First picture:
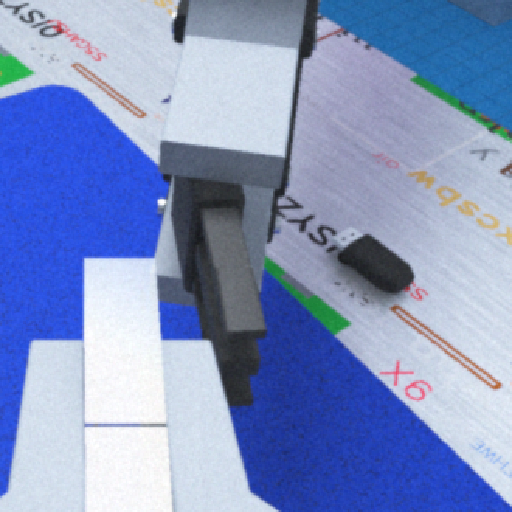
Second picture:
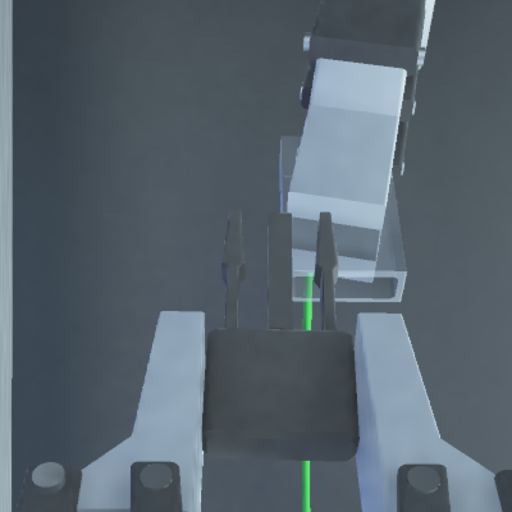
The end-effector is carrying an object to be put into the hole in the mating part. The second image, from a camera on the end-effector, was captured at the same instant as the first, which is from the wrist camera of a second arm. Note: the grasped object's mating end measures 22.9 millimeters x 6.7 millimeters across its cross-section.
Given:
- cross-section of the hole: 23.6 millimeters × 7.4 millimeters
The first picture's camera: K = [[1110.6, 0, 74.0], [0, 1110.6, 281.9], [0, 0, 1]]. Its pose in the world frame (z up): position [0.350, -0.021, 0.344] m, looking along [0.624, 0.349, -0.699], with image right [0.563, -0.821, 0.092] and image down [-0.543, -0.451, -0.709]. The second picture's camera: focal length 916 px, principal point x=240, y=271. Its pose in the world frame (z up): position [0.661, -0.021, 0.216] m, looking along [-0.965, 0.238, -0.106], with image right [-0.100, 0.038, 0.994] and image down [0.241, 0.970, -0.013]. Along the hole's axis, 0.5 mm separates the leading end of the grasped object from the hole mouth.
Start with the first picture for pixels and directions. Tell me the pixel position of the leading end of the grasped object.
x=240, y=370
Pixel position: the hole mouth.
x=117, y=314
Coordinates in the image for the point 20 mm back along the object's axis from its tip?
x=221, y=284
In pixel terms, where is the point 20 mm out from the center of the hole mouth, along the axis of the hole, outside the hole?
x=114, y=225
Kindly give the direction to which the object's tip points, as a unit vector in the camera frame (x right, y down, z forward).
[0.06, 0.73, -0.69]
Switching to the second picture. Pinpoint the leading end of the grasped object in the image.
x=279, y=221
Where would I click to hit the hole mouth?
x=344, y=287
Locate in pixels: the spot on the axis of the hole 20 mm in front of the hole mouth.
x=350, y=360
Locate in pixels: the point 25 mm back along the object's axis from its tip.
x=279, y=321
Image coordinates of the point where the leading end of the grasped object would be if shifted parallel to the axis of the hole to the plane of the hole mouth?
x=279, y=219
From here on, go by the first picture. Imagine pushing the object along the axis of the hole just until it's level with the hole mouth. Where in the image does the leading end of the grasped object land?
x=240, y=372
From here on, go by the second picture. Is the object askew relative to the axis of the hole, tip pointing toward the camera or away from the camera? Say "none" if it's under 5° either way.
none
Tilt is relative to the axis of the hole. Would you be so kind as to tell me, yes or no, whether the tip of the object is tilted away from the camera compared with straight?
No
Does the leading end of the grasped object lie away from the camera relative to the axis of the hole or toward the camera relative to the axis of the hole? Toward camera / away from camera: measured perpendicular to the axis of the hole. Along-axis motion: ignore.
Toward
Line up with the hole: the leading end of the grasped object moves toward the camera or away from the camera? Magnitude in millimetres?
Away, 22.8 mm
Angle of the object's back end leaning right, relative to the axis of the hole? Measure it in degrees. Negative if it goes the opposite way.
-1
